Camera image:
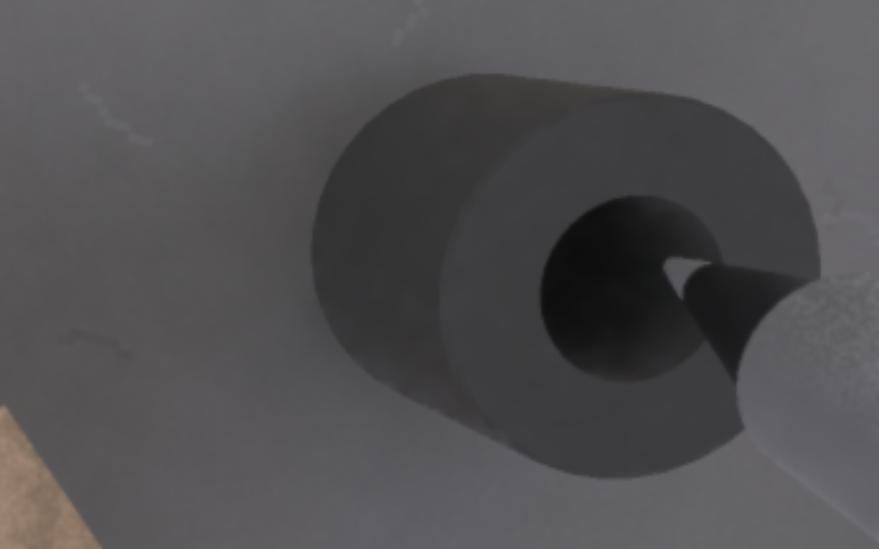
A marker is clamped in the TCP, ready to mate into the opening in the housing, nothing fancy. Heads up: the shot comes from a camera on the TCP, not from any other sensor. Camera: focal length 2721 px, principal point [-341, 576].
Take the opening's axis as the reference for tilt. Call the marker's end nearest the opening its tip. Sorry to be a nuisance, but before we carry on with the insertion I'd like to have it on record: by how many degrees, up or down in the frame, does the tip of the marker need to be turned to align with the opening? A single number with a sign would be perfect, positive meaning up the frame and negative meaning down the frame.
-7°
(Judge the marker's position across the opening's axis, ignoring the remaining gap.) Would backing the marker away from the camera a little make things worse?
Yes
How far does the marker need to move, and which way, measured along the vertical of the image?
2.2 mm toward the bottom
